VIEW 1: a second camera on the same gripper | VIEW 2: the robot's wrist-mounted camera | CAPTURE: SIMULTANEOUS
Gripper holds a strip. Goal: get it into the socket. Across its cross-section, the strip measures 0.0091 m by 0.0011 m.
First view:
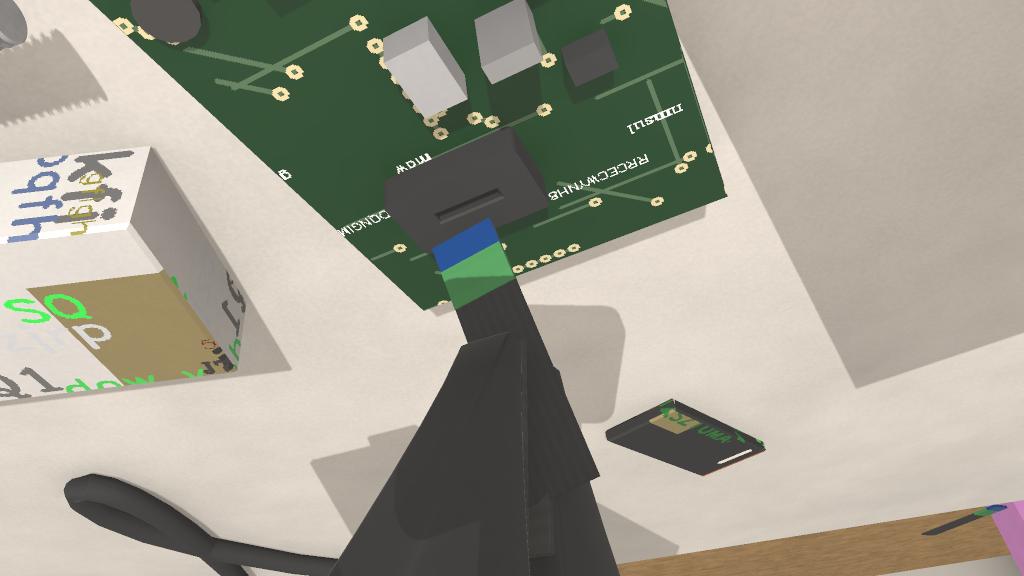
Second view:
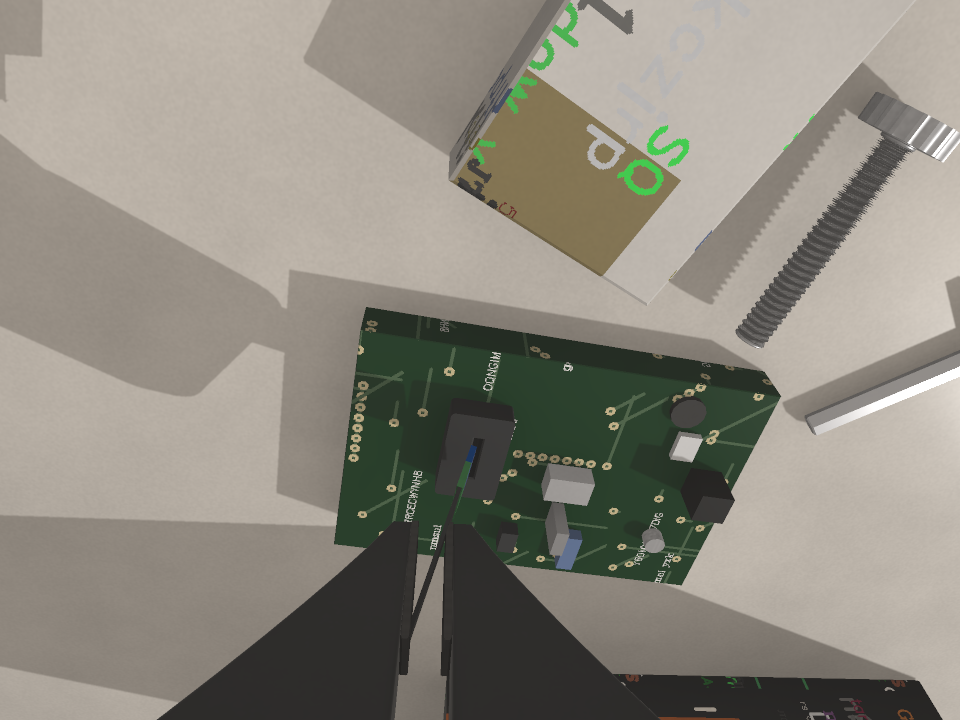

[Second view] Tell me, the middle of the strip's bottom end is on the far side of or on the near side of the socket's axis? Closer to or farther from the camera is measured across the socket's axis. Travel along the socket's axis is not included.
near side
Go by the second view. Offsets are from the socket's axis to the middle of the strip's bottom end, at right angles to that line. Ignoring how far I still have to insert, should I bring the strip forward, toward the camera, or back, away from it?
I should bring it back.
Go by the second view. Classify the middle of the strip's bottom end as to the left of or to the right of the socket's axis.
left
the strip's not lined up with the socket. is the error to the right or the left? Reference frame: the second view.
to the left
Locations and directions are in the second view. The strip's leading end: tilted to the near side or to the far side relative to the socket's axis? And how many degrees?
near side, 6°
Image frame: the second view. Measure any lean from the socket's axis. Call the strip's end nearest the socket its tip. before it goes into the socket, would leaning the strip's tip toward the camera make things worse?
yes
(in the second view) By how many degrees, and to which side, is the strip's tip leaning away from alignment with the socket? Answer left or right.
15 degrees, right
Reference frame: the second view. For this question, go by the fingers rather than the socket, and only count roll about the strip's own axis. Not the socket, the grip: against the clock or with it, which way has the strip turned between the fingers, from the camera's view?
with
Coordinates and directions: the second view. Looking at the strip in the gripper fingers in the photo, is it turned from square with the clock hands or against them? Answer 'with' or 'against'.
with
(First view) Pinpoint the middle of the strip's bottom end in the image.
(461, 234)
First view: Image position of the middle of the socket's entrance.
(468, 206)
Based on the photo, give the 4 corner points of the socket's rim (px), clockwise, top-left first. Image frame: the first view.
(434, 215), (496, 189), (502, 197), (440, 222)
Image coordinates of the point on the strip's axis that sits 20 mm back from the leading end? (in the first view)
(512, 362)
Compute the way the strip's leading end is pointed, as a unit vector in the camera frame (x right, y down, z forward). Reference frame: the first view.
[-0.35, -0.83, 0.43]
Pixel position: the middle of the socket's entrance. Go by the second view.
(473, 459)
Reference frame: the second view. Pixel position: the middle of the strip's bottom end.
(469, 462)
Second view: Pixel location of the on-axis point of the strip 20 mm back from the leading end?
(438, 549)
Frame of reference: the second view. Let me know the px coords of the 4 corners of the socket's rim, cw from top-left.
(474, 438), (483, 440), (473, 478), (464, 477)
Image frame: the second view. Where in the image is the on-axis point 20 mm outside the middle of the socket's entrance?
(475, 537)
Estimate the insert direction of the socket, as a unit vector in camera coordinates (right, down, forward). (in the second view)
[-0.03, -0.53, 0.85]
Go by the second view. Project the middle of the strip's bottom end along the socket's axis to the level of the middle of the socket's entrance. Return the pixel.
(469, 450)
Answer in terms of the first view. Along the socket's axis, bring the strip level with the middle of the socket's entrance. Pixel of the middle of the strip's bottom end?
(460, 216)
